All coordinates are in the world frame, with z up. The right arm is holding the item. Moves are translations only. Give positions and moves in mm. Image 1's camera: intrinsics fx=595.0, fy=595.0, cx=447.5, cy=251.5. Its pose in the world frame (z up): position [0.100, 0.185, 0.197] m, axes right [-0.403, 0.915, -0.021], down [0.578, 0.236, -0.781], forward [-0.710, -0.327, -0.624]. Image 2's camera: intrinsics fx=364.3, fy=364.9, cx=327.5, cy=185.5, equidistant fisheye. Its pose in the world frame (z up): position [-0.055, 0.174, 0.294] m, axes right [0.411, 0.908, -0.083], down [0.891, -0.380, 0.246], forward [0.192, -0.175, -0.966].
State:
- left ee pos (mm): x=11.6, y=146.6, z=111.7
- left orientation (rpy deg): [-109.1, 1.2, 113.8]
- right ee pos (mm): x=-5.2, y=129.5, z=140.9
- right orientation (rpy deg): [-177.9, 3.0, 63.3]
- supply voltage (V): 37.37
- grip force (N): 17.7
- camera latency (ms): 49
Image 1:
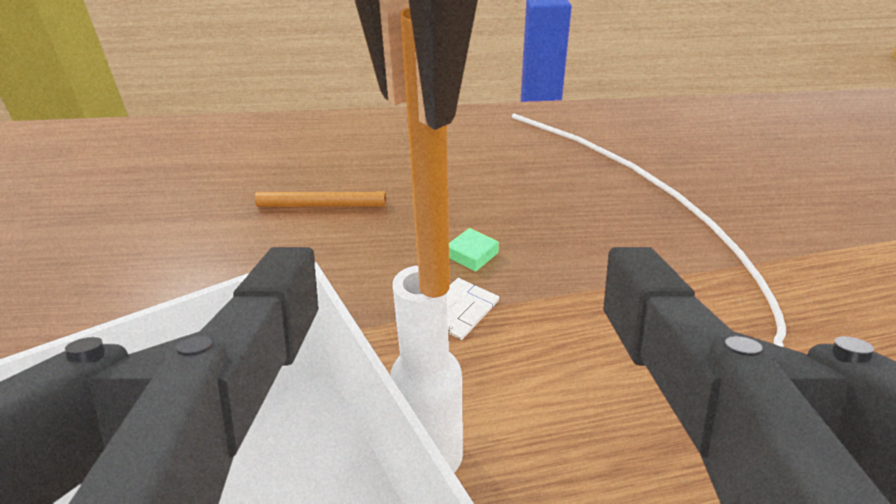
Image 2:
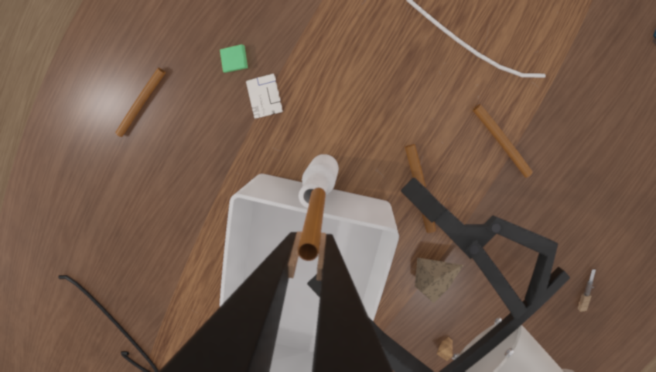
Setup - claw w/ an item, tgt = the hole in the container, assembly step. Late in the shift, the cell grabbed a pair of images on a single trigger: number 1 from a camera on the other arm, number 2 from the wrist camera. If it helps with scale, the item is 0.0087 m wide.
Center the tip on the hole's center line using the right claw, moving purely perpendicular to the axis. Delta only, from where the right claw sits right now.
x=-0.4, y=-4.9, z=0.0

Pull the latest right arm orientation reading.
[-177.9, 3.0, 63.3]
